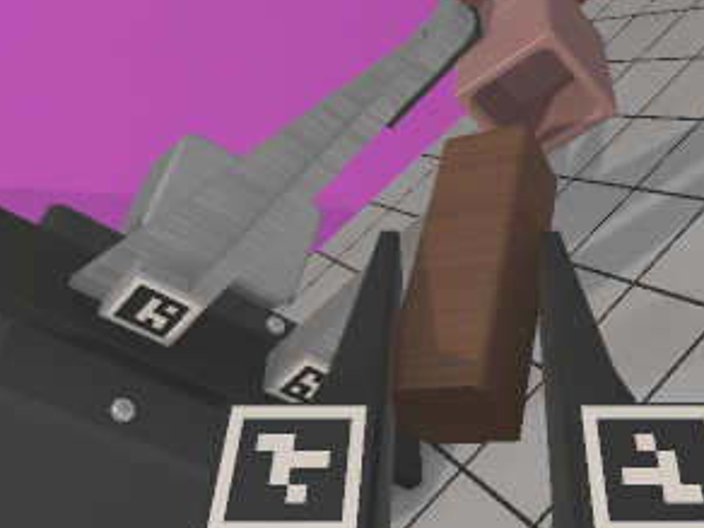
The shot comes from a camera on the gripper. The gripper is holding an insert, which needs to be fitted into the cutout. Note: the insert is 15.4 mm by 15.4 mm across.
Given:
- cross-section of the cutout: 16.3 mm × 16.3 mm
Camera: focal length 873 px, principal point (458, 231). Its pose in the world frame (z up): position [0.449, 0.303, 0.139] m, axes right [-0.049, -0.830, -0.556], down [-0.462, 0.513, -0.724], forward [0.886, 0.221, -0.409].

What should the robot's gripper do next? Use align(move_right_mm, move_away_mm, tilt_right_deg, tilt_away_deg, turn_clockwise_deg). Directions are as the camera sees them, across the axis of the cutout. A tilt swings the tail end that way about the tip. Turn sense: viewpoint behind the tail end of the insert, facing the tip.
align(6.5, -3.9, 11, -6, -15)
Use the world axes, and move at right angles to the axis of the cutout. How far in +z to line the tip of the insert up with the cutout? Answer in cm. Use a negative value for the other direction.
0.0
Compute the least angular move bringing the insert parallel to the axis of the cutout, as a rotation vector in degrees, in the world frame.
[-3, 1, 12]
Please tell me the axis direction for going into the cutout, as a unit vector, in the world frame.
[0.96, -0.21, 0.21]
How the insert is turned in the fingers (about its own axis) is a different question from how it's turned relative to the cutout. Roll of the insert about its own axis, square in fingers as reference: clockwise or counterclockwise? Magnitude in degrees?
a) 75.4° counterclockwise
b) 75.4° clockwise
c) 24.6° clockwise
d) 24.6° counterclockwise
d
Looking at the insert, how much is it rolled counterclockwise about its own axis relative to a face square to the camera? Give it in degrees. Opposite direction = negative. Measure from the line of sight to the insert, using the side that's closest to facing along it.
+30.1
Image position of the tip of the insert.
(501, 163)
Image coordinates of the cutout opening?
(536, 105)
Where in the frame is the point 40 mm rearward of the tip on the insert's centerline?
(459, 372)
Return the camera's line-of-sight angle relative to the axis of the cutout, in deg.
36.5°
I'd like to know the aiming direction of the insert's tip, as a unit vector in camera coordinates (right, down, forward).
[0.18, -0.78, 0.61]
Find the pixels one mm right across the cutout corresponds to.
5.9
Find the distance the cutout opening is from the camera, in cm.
15.2 cm
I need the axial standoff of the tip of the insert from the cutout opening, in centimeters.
1.0 cm
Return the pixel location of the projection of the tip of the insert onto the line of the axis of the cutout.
(540, 142)
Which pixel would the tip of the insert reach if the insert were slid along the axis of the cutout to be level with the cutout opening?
(500, 126)
